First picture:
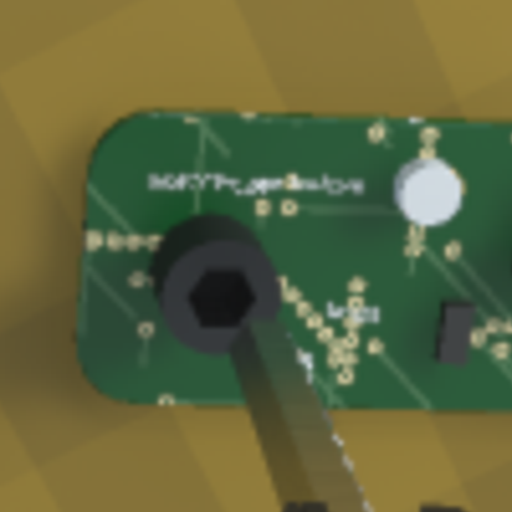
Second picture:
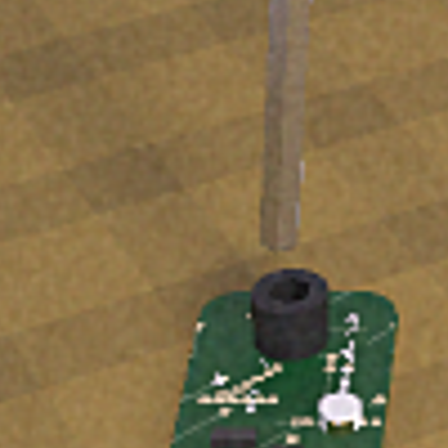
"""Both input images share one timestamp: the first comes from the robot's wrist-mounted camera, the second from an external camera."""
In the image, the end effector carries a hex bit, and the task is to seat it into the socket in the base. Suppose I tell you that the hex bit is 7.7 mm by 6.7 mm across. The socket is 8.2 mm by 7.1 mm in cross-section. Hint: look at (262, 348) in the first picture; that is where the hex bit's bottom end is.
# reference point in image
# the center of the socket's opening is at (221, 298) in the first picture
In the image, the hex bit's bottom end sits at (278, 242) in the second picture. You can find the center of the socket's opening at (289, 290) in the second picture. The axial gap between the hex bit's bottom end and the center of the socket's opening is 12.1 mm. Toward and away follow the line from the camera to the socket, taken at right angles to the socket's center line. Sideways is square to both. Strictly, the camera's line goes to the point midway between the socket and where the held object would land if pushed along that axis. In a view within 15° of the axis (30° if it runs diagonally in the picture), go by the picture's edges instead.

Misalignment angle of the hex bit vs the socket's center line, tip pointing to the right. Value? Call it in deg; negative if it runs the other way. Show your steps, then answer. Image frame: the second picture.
Tip at (278, 242)
30 mm back along its center line: (285, 92)
If it were straight, that would be at (272, 98)
The difference has a component of 13.2 px to the right
At about 5.82 px/mm, that's 13.2 / 5.82 = 2.3 mm
Its back end leans asin(2.3 / 30) = 4° that way, so its tip points to the left
Answer: -4
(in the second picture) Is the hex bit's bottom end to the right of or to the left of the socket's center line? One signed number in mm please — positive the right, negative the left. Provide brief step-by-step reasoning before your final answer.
Tip at (278, 242), socket at (289, 290)
Gap along the axis ≈ 12.1 mm
Pushed straight in, it lands at (280, 299)
Its miss has a component of 9.4 px to the left
Scale that way ≈ 5.66 px/mm
Offset = 9.4 / 5.66 = 1.7 mm
Answer: -1.7
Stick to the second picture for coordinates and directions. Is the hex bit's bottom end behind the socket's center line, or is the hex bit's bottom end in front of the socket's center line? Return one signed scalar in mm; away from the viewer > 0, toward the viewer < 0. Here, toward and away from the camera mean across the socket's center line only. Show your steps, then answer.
The second picture: tip at (278, 242), socket at (289, 290)
The first picture: tip at (262, 348), socket at (221, 298)
Let g be the gap along the axis, d the offset away from the second picture's camera, and s the offset to the right in the second picture
s ≈ -1.7 mm
In the second picture it looks 8.5 mm out along the axis: 0.82 g + 0.57 d = 8.5
In the first picture it looks 1.6 mm across the axis (right is positive): -0.92 d + 0.38 s = 1.6
Solving: g = 12.1 mm, d = -2.4 mm
Answer: -2.4
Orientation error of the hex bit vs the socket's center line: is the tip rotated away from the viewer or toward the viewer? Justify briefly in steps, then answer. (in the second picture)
If it were straight, the hex bit would be seen about 56° from end-on
It's seen about 60° from end-on
Its back end leans 60 - 56 = 4° away from the viewer, so its tip points toward the viewer
Answer: toward
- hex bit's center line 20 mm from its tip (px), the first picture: (286, 408)
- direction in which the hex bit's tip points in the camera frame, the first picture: [0.01, -0.32, 0.95]
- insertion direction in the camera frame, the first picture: [-0.06, -0.39, 0.92]
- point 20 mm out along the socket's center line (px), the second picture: (286, 196)
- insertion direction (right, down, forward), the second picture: [-0.03, 0.92, 0.40]
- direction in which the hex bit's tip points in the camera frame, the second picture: [-0.10, 0.94, 0.33]
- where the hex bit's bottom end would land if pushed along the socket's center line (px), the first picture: (243, 310)
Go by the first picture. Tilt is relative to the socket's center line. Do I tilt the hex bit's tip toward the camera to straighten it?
Yes.
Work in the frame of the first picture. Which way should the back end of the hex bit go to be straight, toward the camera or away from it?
Away from the camera, by 5°.
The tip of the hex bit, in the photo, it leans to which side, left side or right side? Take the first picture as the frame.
right
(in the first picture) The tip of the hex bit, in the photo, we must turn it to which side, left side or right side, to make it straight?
left
